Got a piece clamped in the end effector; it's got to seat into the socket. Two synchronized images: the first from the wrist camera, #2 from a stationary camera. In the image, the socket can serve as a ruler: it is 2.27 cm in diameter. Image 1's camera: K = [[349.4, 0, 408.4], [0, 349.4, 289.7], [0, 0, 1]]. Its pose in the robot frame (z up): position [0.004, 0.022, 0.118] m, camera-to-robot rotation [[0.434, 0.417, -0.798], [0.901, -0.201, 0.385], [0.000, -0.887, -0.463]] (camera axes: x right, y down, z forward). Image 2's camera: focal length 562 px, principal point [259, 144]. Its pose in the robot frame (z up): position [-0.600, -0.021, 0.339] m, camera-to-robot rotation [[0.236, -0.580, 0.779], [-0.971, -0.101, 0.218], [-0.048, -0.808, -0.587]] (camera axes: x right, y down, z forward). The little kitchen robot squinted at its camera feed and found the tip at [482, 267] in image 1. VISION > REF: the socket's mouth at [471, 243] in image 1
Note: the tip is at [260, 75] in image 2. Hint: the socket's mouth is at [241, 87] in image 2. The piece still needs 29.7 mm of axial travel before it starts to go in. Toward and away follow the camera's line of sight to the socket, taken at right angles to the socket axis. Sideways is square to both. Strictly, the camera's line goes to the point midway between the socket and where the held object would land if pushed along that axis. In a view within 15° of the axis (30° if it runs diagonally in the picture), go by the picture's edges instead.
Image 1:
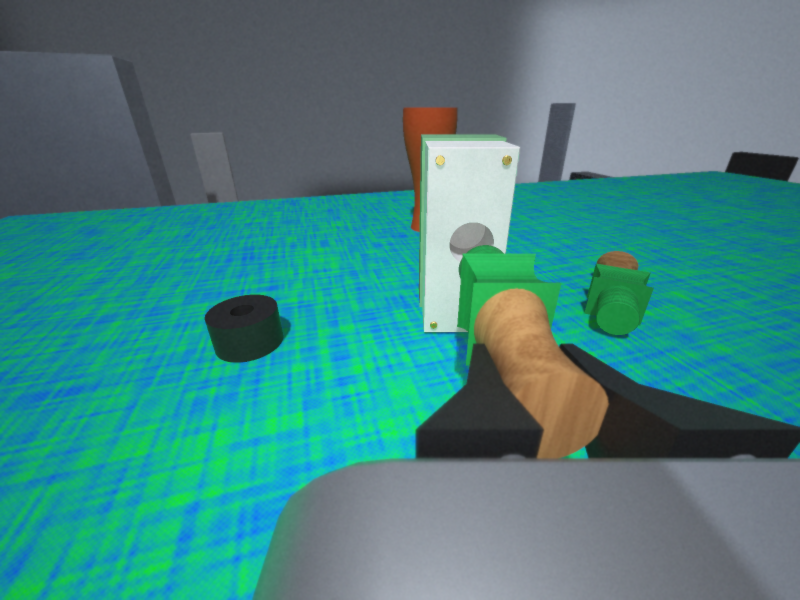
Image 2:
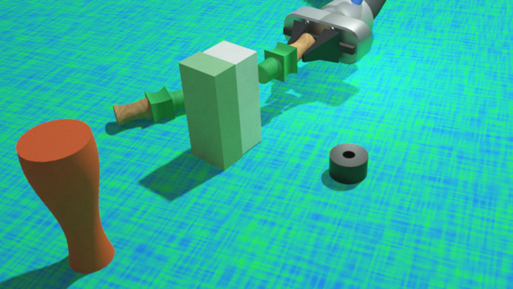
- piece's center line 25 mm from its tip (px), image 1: [495, 294]
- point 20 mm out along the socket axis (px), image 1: [478, 258]
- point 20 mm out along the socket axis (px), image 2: [254, 78]
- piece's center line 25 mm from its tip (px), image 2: [275, 65]
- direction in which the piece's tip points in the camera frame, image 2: [-0.63, 0.48, -0.61]
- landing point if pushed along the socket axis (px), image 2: [241, 87]
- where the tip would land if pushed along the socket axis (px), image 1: [471, 243]
